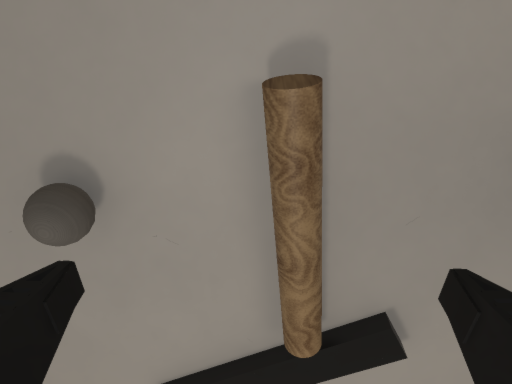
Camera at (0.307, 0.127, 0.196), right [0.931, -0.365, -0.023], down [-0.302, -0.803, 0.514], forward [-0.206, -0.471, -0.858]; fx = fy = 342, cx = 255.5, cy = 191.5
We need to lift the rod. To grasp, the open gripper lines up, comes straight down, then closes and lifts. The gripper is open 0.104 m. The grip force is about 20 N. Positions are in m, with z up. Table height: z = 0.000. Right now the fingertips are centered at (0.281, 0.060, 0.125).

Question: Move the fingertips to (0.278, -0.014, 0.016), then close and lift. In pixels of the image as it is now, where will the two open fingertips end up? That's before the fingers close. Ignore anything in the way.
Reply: (219, 235) and (377, 238)

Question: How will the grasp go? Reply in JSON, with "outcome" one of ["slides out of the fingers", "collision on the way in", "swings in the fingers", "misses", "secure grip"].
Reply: {"outcome": "secure grip"}

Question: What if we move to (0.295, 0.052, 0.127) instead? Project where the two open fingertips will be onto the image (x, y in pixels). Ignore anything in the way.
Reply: (133, 290) and (503, 298)

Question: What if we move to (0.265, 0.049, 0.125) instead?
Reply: (60, 314) and (393, 322)

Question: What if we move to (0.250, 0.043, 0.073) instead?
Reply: (100, 237) and (326, 242)

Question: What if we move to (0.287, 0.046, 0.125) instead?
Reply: (126, 304) and (470, 312)

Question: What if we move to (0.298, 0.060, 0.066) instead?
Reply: (177, 166) and (424, 170)

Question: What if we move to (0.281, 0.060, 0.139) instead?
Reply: (54, 315) and (468, 325)

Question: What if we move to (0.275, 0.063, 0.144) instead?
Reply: (17, 333) and (454, 344)
